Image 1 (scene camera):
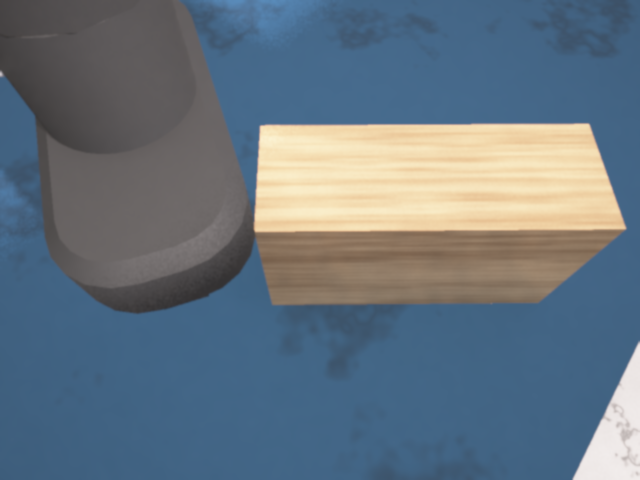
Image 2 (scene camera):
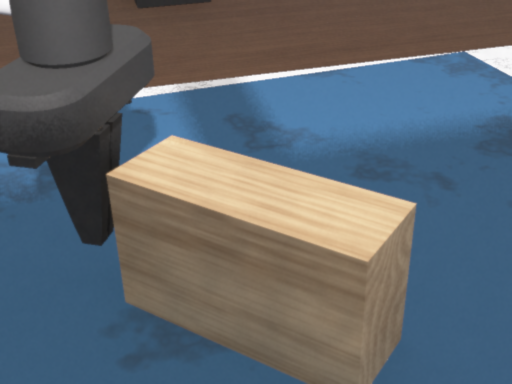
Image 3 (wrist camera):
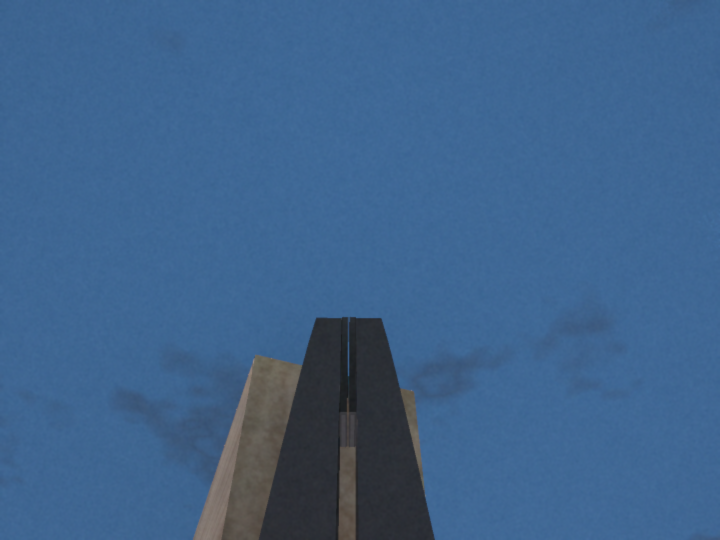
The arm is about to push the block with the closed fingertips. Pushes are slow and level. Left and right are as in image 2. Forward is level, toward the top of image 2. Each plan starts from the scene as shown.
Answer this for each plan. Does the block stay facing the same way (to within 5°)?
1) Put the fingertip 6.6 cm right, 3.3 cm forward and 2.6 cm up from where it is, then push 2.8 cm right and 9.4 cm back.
No.
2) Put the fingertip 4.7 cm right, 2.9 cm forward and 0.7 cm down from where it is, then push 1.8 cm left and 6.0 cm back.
No.
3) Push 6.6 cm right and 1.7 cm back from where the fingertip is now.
No.
